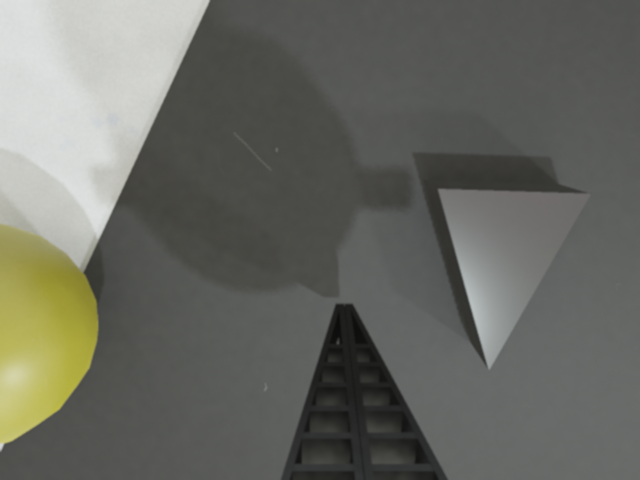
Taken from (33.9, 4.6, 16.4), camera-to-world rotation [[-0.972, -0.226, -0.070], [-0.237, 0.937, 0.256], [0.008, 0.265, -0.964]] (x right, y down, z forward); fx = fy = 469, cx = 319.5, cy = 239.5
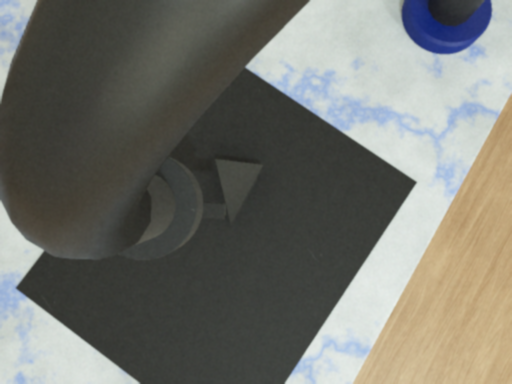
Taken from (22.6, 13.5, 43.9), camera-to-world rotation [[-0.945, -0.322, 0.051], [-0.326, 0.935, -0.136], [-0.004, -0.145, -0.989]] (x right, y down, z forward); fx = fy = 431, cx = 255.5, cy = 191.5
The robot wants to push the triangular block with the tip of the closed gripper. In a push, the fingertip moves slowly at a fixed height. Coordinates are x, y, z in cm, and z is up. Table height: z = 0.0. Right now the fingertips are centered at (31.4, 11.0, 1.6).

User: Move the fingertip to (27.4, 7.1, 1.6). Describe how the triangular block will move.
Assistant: It slides, and turns clockwise by about 20° (seen from above).

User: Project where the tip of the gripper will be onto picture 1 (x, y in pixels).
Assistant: (488, 237)

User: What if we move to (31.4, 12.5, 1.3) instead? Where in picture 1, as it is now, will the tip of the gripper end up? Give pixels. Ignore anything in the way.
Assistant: (332, 351)

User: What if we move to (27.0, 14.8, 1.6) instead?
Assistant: (430, 432)
